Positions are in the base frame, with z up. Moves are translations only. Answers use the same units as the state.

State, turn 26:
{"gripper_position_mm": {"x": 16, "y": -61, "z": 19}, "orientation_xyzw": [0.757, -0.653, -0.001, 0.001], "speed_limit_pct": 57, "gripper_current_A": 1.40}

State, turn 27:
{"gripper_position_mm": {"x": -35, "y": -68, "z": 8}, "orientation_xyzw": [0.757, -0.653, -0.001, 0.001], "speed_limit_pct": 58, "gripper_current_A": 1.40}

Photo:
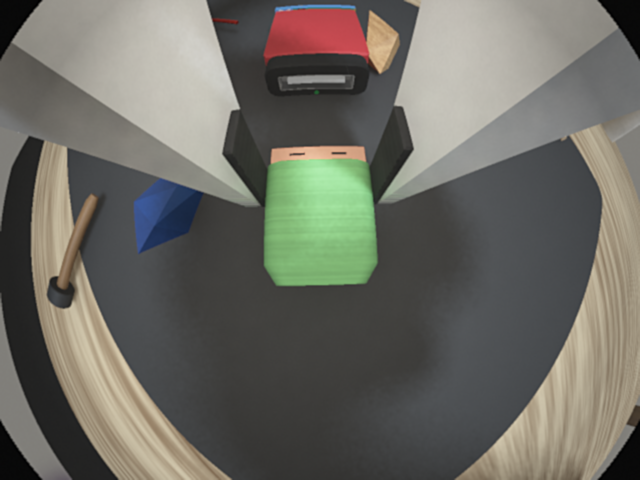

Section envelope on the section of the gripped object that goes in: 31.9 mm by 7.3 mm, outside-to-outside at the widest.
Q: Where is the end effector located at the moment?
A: {"x": -35, "y": -68, "z": 8}

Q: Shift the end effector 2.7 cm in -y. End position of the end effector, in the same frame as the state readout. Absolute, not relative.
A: {"x": -35, "y": -95, "z": 8}

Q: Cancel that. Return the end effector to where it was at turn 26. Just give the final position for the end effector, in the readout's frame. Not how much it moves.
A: {"x": 16, "y": -61, "z": 19}
